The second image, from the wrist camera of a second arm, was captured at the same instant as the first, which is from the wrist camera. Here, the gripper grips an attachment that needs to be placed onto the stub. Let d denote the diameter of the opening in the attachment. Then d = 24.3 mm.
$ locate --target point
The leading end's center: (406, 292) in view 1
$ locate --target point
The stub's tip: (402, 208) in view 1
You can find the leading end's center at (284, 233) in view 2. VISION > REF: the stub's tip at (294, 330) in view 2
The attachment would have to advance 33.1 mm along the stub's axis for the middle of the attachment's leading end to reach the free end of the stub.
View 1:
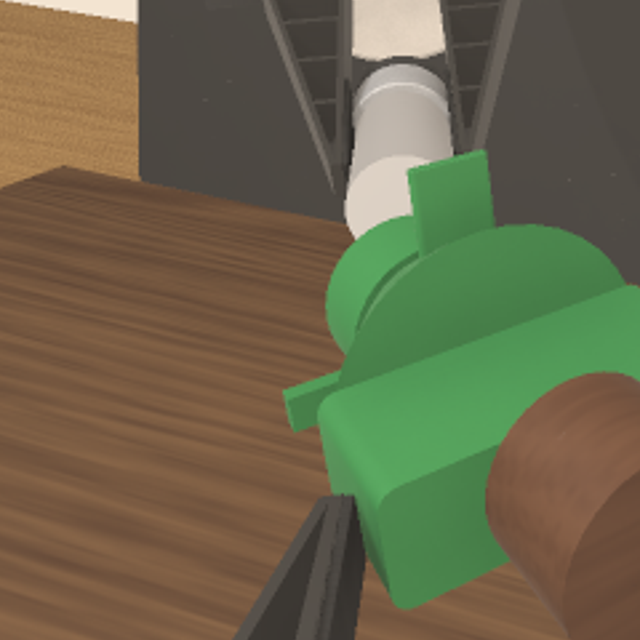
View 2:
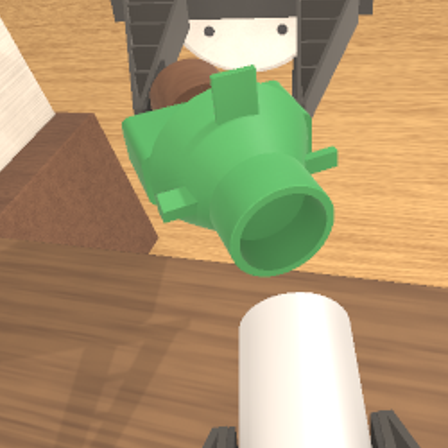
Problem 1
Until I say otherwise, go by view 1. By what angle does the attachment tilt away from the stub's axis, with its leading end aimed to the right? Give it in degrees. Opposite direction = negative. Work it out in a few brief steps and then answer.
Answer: Leading end at (406, 292)
50 mm back along its center line: (544, 432)
If it were straight, that would be at (406, 472)
The difference has a component of 139.4 px to the right
At about 7.68 px/mm, that's 139.4 / 7.68 = 18.2 mm
Its back end leans asin(18.2 / 50) = 21° that way, so its leading end points to the left
So: -21
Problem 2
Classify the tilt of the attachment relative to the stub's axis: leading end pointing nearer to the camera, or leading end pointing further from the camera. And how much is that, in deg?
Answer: 3° further
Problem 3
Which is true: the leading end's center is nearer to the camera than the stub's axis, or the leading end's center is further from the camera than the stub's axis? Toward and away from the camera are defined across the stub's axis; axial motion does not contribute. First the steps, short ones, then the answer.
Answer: View 1: leading end at (406, 292), stub at (402, 208)
View 2: leading end at (284, 233), stub at (294, 330)
Let g be the gap along the axis, d the offset away from view 1's camera, and s the offset to the right in view 1
s ≈ 0.7 mm
In view 1 it looks 14.7 mm out along the axis: 0.38 g + 0.93 d = 14.7
In view 2 it looks 24.2 mm out along the axis: 0.78 g - 0.62 d - 0.07 s = 24.2
Solving: g = 33.0 mm, d = 2.3 mm
So: further
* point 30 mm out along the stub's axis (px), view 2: (286, 234)
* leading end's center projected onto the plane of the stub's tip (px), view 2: (293, 337)
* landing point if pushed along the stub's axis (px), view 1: (406, 219)
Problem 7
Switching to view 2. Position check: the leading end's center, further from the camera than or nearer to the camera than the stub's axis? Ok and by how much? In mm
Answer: 2.4 mm further
